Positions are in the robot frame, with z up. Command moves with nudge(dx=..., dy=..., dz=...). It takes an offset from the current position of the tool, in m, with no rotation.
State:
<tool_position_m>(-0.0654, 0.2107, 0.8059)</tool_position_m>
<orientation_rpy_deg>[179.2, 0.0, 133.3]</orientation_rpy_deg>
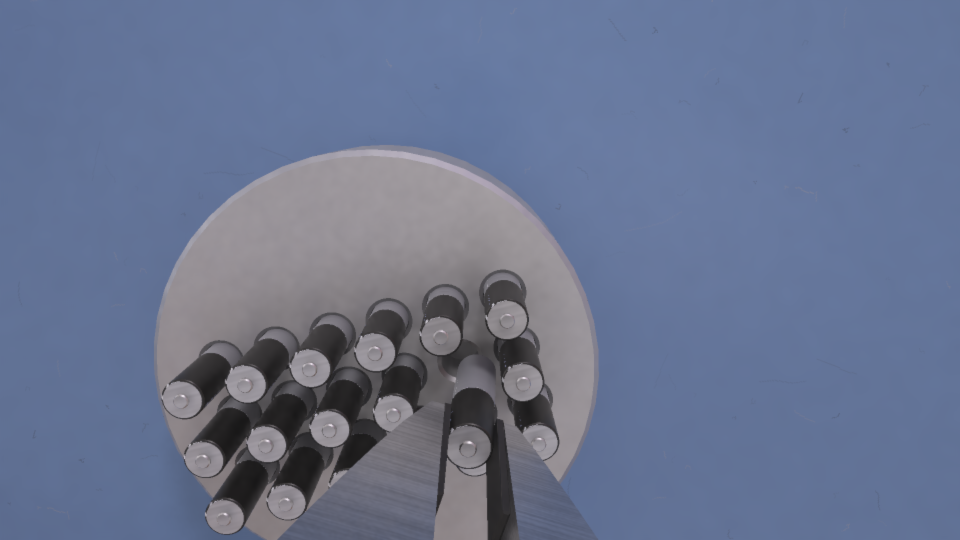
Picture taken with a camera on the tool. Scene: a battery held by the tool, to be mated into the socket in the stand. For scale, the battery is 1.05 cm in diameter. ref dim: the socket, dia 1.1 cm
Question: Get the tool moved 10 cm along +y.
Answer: nudge(dx=0.0000, dy=0.1000, dz=0.0000)

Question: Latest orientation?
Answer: [179.2, 0.0, 133.3]
